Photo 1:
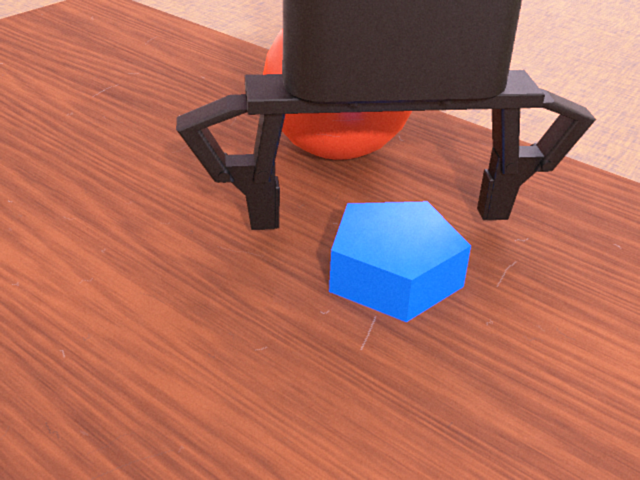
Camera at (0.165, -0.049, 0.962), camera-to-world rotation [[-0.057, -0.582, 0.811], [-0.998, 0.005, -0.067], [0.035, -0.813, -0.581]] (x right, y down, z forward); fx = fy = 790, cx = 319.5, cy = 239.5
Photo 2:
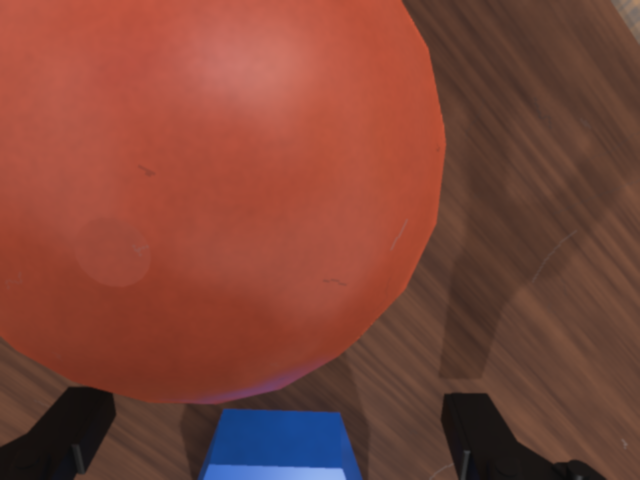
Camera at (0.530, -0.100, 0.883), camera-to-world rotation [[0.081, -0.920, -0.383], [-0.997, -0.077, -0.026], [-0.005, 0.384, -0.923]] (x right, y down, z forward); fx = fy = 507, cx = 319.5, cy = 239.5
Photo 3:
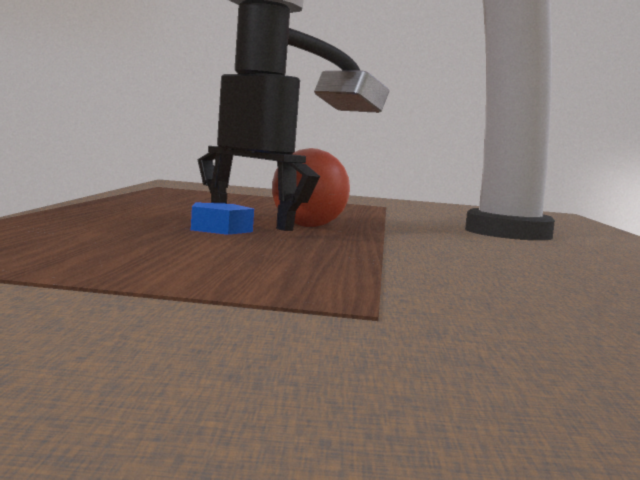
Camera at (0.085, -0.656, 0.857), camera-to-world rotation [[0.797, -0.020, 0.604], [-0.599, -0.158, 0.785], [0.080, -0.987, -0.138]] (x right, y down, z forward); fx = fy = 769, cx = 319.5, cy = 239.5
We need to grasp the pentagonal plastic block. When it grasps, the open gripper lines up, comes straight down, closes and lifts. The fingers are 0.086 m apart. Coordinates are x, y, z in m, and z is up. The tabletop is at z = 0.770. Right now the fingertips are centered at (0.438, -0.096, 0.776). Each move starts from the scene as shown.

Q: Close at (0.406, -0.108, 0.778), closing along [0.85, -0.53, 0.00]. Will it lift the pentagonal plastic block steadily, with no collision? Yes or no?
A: Yes

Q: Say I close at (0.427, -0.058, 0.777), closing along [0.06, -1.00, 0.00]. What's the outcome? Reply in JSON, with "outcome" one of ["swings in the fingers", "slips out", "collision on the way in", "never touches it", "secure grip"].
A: {"outcome": "collision on the way in"}

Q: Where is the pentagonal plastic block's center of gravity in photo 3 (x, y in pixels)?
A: (220, 218)

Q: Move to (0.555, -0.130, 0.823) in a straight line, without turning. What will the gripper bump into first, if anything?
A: The ball

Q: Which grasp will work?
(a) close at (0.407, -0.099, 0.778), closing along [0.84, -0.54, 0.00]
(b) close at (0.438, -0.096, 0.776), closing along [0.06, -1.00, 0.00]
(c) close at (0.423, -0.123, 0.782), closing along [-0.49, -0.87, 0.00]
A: (a)

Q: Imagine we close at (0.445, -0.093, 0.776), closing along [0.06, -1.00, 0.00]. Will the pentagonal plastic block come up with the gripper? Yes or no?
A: No

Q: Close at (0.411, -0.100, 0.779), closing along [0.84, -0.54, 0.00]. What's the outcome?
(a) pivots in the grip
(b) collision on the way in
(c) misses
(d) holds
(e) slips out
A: d

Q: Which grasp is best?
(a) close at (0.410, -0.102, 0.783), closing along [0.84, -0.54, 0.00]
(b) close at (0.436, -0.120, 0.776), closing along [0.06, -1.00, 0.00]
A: (a)

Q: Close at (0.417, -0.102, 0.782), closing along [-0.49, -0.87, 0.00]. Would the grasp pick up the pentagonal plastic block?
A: Yes.
